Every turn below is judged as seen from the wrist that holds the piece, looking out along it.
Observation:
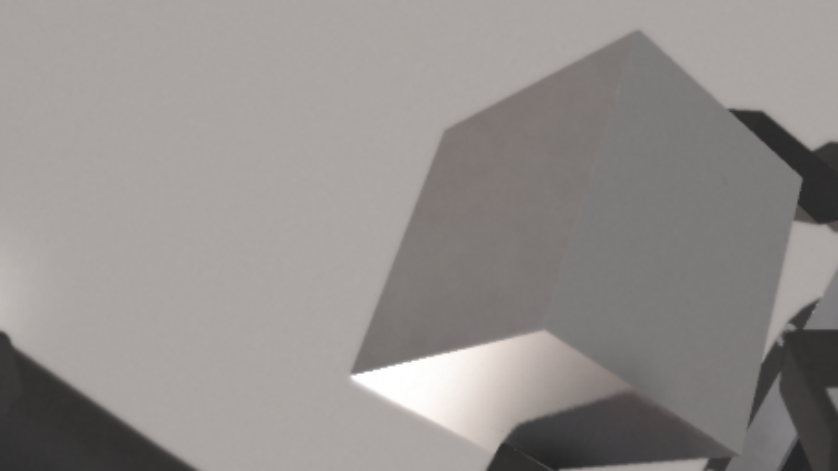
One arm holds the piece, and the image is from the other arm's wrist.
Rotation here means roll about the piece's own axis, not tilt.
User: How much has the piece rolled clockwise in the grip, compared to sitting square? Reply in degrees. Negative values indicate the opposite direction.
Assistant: 22
